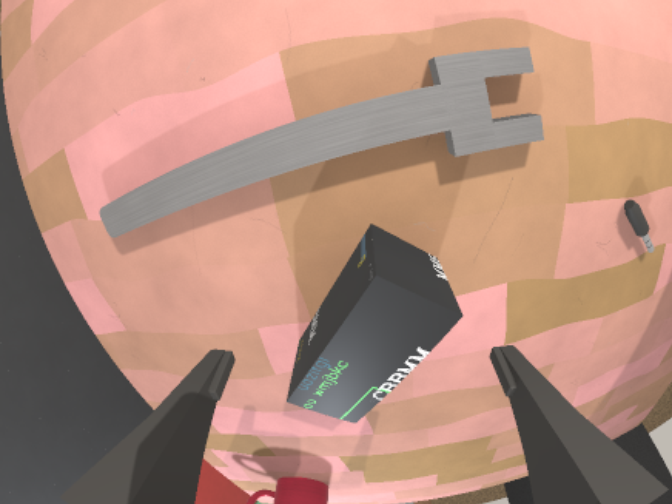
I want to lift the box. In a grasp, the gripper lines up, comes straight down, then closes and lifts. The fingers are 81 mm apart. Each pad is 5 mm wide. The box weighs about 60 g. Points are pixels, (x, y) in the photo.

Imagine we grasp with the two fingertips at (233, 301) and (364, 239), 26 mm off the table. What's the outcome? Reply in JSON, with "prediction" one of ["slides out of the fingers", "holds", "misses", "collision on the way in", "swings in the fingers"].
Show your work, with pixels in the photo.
Way in: a finger hits the box at (376, 275).
Answer: {"prediction": "collision on the way in"}
